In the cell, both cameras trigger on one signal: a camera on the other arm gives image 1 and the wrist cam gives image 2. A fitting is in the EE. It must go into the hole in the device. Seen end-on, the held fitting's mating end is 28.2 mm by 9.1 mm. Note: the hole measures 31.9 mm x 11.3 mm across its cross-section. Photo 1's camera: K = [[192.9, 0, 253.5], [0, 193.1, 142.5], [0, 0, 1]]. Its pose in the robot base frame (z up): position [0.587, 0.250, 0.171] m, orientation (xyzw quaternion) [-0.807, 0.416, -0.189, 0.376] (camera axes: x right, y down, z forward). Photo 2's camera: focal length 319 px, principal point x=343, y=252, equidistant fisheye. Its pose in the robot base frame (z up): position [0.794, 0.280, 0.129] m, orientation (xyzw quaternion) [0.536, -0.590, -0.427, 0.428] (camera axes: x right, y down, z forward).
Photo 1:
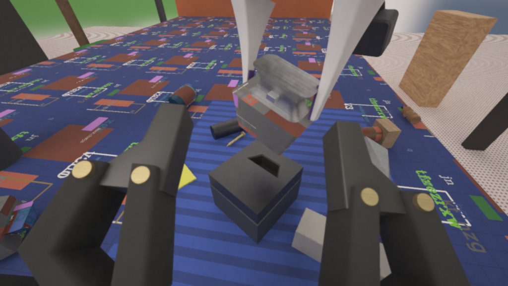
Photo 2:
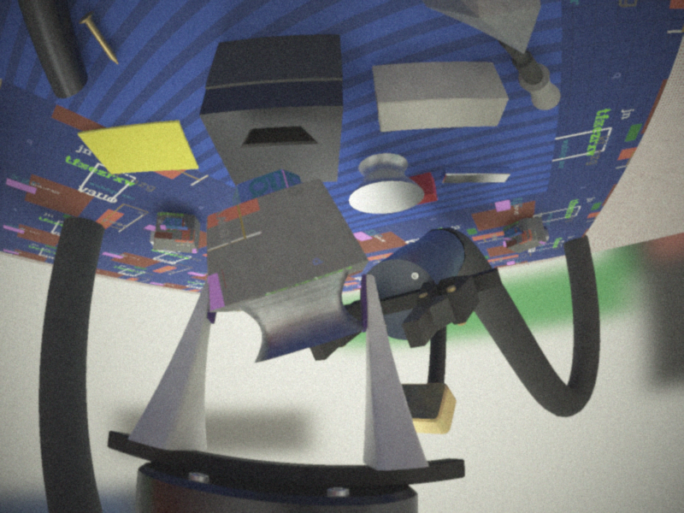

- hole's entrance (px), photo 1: x=266, y=163
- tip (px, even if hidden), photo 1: x=266, y=138
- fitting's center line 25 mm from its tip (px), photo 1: x=272, y=118
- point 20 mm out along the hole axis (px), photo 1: x=267, y=146
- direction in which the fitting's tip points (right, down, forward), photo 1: [-0.14, 0.57, 0.81]
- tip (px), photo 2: x=262, y=180
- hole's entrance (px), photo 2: x=277, y=136
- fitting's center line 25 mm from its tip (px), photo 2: x=279, y=242
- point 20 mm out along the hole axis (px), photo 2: x=275, y=177
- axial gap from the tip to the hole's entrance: 23 mm
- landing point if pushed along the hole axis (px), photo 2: x=266, y=132
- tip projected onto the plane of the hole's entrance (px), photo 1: x=265, y=158

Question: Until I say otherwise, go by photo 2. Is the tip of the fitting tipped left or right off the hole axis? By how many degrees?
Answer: 16.8 degrees left

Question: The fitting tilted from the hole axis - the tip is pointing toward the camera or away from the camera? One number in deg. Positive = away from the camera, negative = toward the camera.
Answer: -1.9

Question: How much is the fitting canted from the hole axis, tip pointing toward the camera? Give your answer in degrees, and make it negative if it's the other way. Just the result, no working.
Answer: 1.9

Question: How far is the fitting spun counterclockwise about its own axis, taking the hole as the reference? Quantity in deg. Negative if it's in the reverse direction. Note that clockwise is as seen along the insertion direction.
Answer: 3.5

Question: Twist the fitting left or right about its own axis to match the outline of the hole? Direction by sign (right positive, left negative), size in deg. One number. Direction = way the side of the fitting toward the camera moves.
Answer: 3.5

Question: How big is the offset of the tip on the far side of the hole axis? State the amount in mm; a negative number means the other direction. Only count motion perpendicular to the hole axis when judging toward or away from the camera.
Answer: -3

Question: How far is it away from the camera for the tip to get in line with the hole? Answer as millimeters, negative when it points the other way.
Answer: 3
